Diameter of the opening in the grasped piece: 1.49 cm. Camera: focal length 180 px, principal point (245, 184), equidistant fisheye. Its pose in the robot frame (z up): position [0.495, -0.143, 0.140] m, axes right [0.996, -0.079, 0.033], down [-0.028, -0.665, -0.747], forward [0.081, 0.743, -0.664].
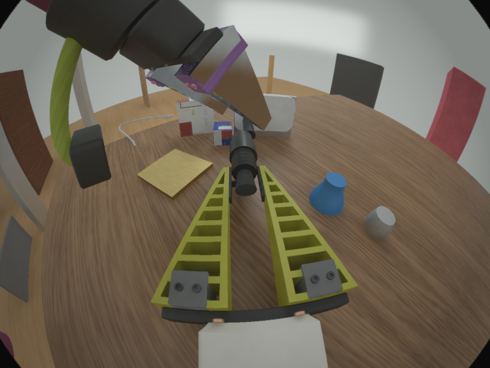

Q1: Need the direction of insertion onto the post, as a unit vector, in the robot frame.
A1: [0.02, 1.00, 0.00]
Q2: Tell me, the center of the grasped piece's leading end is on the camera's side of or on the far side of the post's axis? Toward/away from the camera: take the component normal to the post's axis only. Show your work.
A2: Leading end at (241, 139), post at (250, 135)
Gap along the axis ≈ 22.8 mm
Pushed straight on, it lands at (240, 130)
Its miss has a component of 6.5 px towards the camera
Scale that way ≈ 0.74 px/mm
Offset = 6.5 / 0.74 = 8.8 mm
Answer: Camera's side
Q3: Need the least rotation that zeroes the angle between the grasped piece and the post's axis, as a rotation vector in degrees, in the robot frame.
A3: [0, 0, 0]
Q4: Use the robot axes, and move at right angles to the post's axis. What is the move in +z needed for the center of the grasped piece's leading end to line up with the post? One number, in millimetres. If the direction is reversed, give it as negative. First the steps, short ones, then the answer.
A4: Move right ≈ 9.9 mm, along [0.99, -0.02, 0.16]
Move away from the camera ≈ 8.7 mm, along [0.16, 0.00, -0.99]
z: 9.9 × 0.16 + 8.7 × -0.99 = -7.0 mm
Answer: -7.0
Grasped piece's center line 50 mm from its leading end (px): (244, 166)
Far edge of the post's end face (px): (250, 140)
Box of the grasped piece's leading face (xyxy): [231, 130, 251, 147]
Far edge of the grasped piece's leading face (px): (243, 147)
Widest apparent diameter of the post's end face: 11 px
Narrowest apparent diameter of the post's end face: 10 px
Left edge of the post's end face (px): (244, 136)
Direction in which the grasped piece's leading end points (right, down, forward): [-0.05, -0.66, 0.74]
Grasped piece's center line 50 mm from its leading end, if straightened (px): (244, 166)
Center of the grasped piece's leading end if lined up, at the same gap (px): (251, 144)
